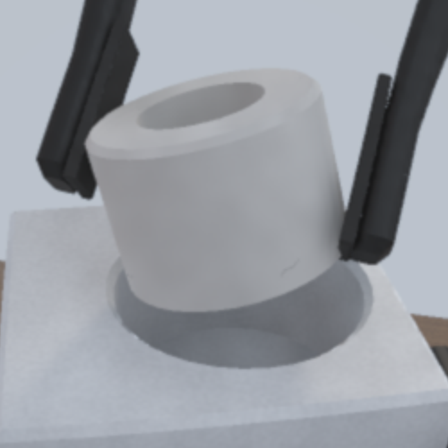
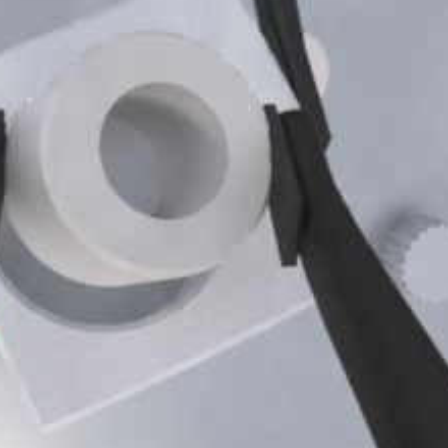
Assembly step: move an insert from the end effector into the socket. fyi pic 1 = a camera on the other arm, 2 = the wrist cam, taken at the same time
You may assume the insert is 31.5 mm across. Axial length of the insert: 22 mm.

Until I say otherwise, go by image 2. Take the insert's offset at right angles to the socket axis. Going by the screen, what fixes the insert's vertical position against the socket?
Bring it lower

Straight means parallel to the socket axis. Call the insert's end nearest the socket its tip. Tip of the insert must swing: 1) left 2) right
2

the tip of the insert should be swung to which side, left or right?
right
